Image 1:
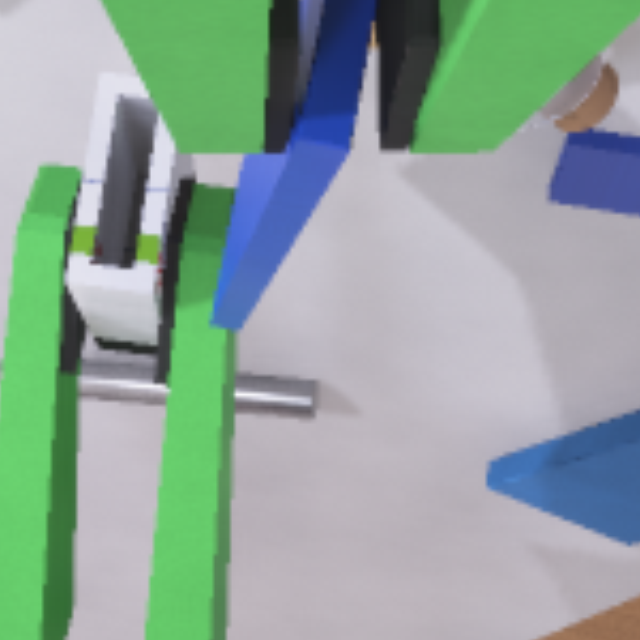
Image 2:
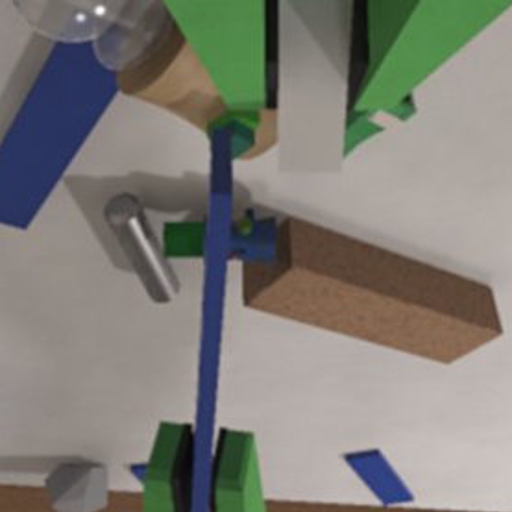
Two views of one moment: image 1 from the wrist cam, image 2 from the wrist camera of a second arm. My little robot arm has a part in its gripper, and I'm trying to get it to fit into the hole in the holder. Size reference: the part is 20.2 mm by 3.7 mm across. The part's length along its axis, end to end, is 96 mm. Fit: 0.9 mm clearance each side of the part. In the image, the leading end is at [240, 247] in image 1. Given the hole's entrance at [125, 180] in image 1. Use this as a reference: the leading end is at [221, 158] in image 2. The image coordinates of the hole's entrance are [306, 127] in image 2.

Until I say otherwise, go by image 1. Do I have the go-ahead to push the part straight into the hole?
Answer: No. Swing the part's tail end 5° left and 3° up in the image, pivoting on its leading end. Roll it 3° counterclockwise, as seen from its tail end. Move the part 14.2 mm left and 8.9 mm up in the image. Then push it straight in.
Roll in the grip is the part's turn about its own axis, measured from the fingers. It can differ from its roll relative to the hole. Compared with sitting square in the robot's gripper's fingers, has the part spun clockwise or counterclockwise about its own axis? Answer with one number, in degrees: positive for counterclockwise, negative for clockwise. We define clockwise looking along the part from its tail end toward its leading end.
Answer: -11
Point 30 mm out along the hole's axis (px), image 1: [107, 110]
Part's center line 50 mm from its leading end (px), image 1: [282, 155]
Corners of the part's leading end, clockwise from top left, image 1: [241, 164], [270, 171], [239, 331], [209, 325]
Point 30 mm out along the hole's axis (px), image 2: [303, 248]
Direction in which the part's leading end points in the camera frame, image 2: [0.09, -0.85, -0.52]
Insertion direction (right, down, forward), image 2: [0.00, -0.83, -0.55]
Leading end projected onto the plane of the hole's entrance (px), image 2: [221, 149]
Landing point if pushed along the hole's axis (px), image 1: [240, 251]
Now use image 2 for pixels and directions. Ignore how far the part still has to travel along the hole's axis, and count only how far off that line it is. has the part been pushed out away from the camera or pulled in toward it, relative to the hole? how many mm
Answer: pulled in toward the camera, 6.8 mm
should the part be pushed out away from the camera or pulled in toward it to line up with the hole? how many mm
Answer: pushed out away from the camera, 6.8 mm
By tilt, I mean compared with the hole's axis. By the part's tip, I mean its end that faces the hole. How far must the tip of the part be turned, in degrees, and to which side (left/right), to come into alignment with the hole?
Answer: 5 degrees, left
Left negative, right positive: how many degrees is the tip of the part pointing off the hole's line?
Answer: 5°
